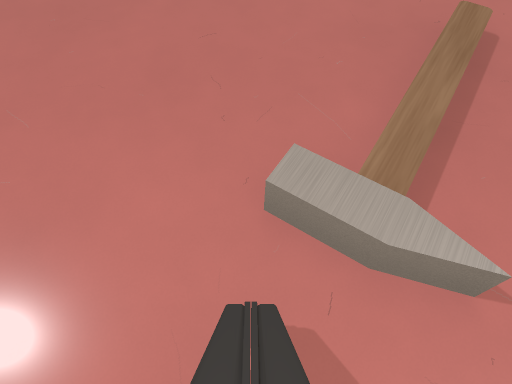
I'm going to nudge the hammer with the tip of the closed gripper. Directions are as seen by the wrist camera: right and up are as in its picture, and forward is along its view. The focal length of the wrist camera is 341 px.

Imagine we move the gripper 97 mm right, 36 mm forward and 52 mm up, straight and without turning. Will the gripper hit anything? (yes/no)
yes
